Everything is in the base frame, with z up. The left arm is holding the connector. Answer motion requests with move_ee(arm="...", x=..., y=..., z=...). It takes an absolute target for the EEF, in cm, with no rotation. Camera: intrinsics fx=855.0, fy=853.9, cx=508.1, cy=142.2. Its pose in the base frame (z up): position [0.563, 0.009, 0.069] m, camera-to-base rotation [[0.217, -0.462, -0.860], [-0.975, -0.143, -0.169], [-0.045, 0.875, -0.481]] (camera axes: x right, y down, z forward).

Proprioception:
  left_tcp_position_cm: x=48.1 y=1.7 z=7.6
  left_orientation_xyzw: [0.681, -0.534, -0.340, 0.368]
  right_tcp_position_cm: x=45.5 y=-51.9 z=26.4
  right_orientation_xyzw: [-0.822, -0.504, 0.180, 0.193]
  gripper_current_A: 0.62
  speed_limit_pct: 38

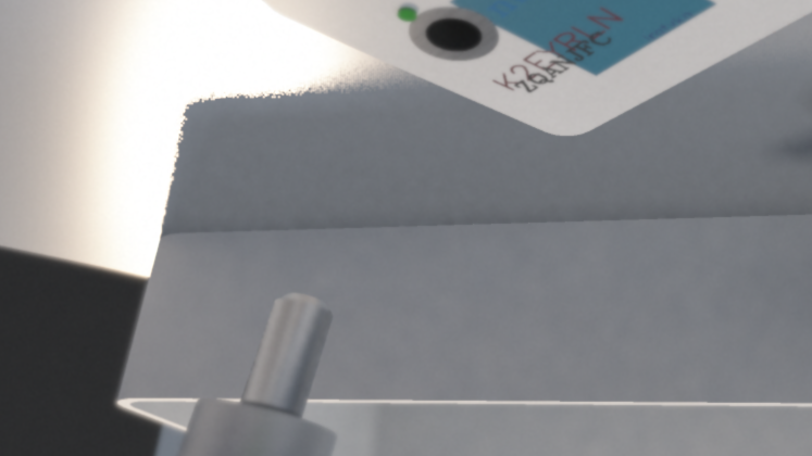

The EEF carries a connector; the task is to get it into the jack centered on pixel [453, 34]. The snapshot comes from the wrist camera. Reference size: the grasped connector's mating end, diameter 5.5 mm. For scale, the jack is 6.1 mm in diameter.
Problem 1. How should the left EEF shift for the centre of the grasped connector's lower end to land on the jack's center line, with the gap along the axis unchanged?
move_ee(arm="left", x=48.6, y=0.6, z=7.6)

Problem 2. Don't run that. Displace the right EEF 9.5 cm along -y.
move_ee(arm="right", x=45.5, y=-61.4, z=26.4)

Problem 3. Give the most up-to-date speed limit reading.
38%
